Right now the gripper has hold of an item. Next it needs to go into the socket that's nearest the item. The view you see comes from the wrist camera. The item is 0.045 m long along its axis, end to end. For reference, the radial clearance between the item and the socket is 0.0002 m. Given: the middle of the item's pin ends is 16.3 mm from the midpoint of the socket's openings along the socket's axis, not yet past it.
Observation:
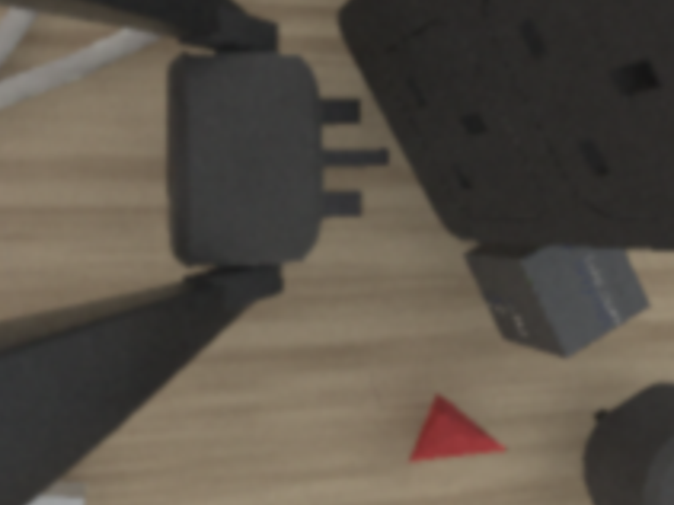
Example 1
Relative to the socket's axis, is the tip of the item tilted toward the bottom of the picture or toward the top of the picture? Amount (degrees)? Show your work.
Tip at (372, 157)
30 mm back along its center line: (241, 159)
If it were straight, that would be at (259, 222)
The difference has a component of 63.0 px toward the top of the picture
At about 4.57 px/mm, that's 63.0 / 4.57 = 13.8 mm
Its tail end leans asin(13.8 / 30) = 27° that way, so its tip points toward the bottom of the picture
=> down, 27°

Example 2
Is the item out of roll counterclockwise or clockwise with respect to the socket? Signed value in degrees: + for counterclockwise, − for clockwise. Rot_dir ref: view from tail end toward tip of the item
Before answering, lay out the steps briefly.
Across its tip, its midline runs from (371, 95) to (373, 219)
Matched to the socket, that would run from (369, 95) to (374, 219)
So it's rolled about 5° clockwise
=> -5

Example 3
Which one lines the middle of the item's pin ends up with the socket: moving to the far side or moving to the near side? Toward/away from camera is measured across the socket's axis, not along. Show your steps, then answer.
Tip at (372, 157), socket at (456, 128)
Gap along the axis ≈ 16.3 mm
Pushed straight in, it lands at (429, 124)
Its miss has a component of 21.1 px to the far side
Scale that way ≈ 1.95 px/mm
Offset = 21.1 / 1.95 = 10.8 mm
=> near side
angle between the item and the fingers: 47°
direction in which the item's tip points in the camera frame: [0.98, -0.02, 0.22]
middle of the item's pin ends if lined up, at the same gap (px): (396, 164)
